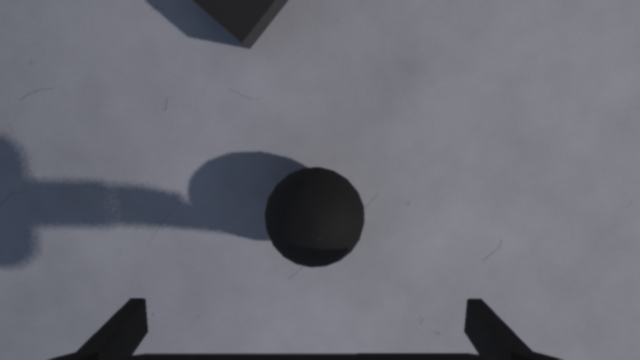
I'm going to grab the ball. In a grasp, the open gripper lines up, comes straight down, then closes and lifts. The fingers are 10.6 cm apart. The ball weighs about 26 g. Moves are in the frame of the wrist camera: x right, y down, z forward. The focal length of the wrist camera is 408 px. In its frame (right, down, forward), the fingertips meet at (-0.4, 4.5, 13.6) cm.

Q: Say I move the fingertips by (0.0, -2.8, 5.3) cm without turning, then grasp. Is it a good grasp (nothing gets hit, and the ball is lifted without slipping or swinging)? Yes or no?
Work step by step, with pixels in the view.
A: Open fingertips: (195, 216) and (424, 217)
Their height above the table: 1.3 cm
Way in: clear.
The fingers overlap it by 3.0 cm from their tips.
Width at the pads: 4.3 cm
Once gripped, the pads press on it head-on.
Weight: about 26 g
Center of mass: (314, 216), 0.3 cm horizontally from the middle of where it's gripped
The pads can hold that.
Answer: Yes
